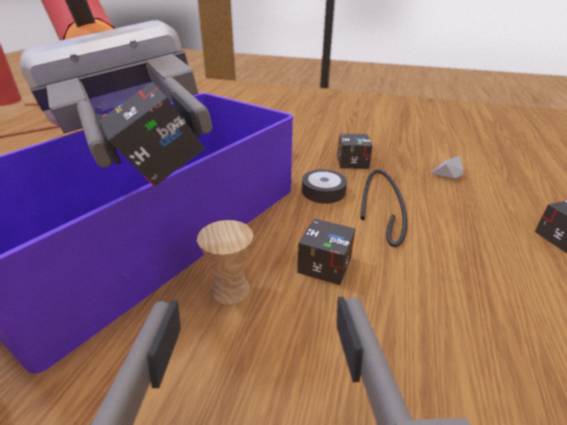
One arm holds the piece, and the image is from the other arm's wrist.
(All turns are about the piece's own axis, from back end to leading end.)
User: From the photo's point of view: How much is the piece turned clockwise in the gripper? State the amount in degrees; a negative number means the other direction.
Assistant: -20

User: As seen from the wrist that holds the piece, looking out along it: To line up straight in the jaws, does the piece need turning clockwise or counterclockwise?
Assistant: Counterclockwise
